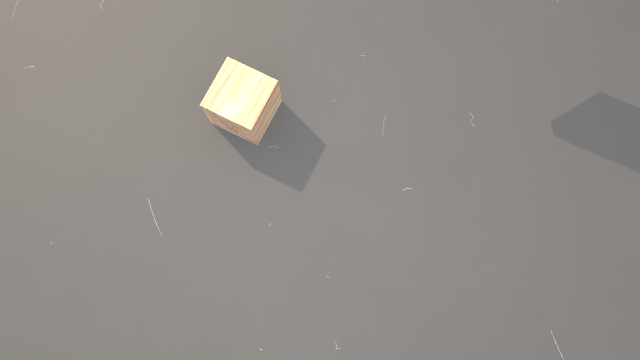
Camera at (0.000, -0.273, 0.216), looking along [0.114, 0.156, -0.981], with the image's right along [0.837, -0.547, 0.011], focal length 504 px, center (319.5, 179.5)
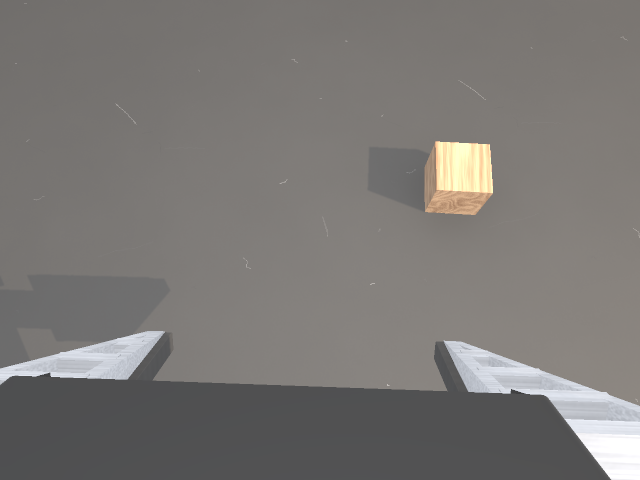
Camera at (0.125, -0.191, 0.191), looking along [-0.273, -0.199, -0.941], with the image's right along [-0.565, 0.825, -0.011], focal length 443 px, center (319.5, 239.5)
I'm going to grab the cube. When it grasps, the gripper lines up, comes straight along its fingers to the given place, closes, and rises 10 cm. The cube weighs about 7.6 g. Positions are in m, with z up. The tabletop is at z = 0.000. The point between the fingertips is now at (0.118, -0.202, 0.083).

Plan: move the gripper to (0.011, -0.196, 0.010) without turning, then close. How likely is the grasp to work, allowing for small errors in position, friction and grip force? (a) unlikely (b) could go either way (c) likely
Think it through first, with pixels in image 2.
Open fingertips: (389, 171) and (525, 175)
Their height above the table: 0.010 m
Way in: clear.
The fingers overlap it by 0.018 m from their tips.
Width at the pads: 0.022 m
Once gripped, the pads press on it head-on.
Weight: about 7.6 g
Center of mass: (456, 179)
The pads can hold that.
Answer: c

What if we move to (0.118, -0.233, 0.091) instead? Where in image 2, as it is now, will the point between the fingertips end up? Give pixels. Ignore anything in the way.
(194, 266)

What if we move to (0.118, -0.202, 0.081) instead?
(303, 346)

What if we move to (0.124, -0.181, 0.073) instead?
(360, 419)

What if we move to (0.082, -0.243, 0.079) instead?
(260, 159)
